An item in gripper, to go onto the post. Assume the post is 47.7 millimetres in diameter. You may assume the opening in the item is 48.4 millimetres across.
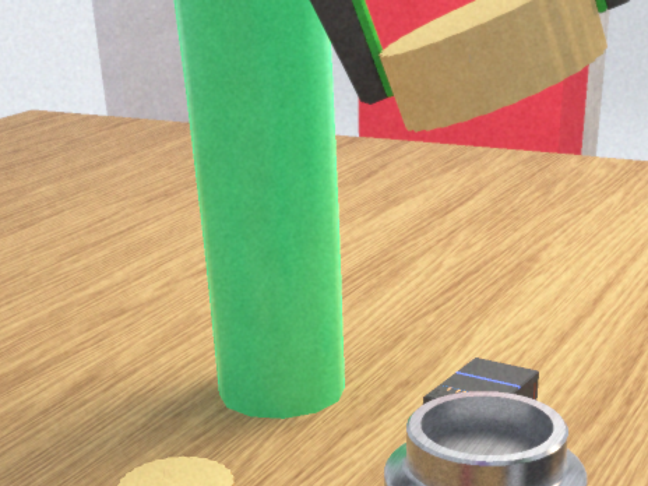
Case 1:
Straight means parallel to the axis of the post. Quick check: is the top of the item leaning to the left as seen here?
Yes.
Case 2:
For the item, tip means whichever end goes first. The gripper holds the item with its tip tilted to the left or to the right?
The tip is tilted to the right.
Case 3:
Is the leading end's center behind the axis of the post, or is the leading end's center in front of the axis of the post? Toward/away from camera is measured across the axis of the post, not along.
behind
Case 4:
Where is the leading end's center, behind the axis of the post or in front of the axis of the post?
behind
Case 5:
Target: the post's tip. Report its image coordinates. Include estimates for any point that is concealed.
(486, 424)
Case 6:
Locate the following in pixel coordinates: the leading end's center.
(503, 86)
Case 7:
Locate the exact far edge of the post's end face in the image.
(488, 391)
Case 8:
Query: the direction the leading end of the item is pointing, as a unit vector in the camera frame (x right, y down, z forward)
[0.39, 0.81, 0.44]
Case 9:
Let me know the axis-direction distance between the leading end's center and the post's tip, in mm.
93.7
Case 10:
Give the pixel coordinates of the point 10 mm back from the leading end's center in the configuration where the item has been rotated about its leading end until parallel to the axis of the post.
(505, 44)
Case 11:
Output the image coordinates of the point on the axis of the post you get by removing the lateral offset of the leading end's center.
(502, 90)
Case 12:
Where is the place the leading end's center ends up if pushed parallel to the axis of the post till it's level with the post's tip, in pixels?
(487, 416)
